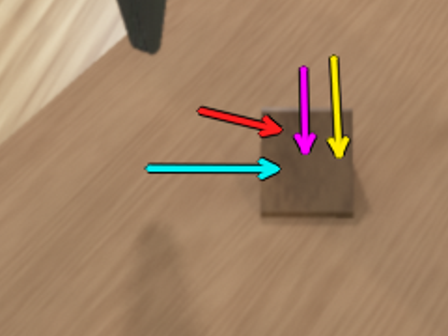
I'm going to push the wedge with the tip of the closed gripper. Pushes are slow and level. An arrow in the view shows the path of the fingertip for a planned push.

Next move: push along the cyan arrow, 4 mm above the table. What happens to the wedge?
It slides along with almost no turn.
